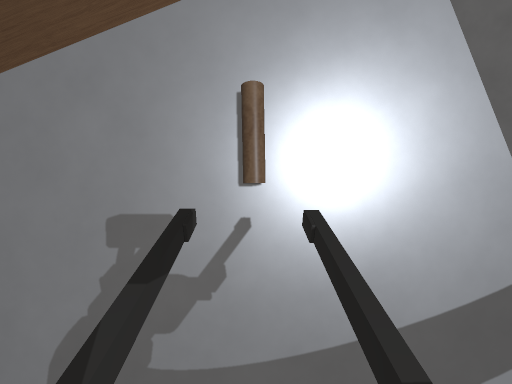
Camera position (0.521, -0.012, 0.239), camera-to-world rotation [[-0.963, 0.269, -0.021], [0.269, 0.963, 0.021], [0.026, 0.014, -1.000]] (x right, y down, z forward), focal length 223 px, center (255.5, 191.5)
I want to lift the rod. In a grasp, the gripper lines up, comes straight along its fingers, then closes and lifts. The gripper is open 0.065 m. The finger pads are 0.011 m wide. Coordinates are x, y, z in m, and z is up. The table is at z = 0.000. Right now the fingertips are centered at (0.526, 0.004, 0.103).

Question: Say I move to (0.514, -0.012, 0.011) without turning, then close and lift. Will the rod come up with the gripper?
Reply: No.

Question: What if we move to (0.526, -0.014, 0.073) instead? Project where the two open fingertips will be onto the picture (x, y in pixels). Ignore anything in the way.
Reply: (199, 187) and (286, 188)

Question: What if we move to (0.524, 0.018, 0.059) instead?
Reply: (216, 225) and (296, 226)

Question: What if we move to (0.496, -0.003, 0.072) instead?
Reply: (241, 190) and (328, 191)

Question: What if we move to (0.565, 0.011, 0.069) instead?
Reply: (159, 232) and (245, 233)

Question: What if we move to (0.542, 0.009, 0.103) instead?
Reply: (172, 230) and (278, 231)

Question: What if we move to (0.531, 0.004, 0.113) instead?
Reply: (182, 221) and (297, 222)

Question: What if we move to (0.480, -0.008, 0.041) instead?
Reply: (259, 180) and (331, 182)
